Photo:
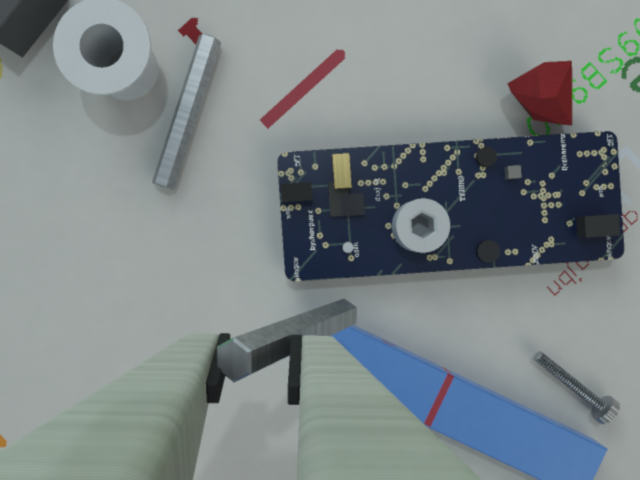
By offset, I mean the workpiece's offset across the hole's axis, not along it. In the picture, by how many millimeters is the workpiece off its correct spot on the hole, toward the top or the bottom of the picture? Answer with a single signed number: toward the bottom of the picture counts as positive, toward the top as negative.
+22.5 mm

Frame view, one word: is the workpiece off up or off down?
down

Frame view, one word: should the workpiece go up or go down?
up

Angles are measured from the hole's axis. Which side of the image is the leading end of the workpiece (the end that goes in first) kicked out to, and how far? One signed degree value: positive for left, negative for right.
-24°

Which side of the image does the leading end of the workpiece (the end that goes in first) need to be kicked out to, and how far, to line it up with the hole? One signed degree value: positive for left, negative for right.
24°

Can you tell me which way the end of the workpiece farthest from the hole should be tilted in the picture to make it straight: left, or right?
Right

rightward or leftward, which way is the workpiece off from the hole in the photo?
leftward

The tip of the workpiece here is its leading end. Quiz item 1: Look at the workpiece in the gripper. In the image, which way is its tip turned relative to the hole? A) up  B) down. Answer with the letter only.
A

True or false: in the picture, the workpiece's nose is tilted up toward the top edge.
True

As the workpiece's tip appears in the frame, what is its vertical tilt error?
Tip tilted up

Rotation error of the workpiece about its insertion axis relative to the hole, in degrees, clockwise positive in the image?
+5

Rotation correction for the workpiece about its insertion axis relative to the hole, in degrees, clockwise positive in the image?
-5
